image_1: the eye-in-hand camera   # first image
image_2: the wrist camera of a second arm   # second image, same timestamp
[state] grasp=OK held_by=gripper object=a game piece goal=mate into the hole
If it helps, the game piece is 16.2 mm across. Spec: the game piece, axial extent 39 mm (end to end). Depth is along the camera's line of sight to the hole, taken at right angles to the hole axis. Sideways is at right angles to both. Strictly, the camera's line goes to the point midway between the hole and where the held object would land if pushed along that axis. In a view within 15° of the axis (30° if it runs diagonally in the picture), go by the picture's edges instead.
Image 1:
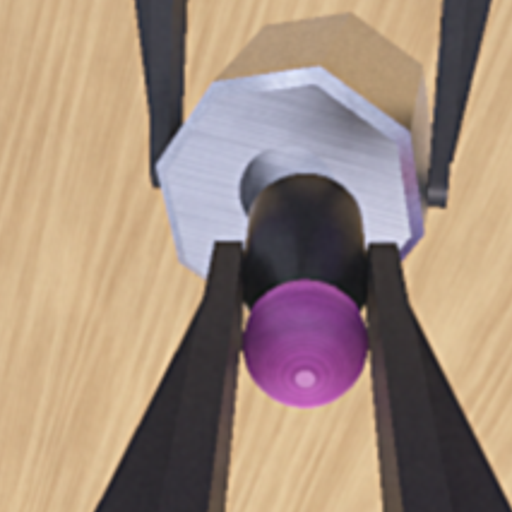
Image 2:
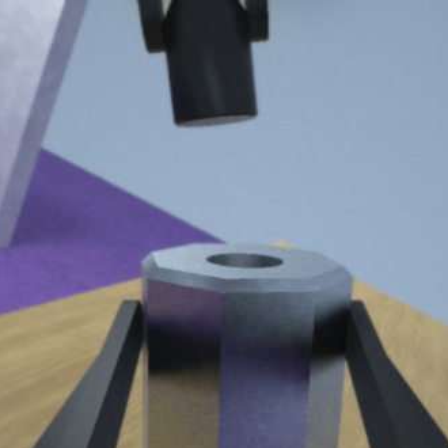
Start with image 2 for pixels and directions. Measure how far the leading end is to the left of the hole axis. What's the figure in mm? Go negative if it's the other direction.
6.7

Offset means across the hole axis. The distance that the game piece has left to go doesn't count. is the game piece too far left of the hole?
yes

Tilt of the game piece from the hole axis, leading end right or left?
right

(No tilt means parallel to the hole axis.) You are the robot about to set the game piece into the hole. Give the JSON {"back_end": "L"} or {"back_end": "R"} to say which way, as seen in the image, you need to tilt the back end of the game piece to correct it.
{"back_end": "R"}

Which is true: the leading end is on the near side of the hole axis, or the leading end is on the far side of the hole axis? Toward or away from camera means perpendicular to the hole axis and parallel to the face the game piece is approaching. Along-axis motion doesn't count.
near side

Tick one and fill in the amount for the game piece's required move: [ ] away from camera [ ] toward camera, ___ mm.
Away from camera, 5.8 mm

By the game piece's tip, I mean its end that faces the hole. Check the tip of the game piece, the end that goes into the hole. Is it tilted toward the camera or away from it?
Toward the camera
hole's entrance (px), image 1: [288, 194]
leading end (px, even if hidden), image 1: [305, 224]
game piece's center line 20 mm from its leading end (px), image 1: [305, 293]
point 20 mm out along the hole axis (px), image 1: [267, 238]
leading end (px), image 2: [216, 121]
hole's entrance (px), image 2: [244, 260]
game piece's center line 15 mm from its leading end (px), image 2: [207, 38]
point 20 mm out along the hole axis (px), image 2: [248, 163]
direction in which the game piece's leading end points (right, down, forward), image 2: [0.11, 0.97, 0.22]
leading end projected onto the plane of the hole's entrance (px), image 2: [212, 264]
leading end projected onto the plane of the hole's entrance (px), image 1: [329, 163]
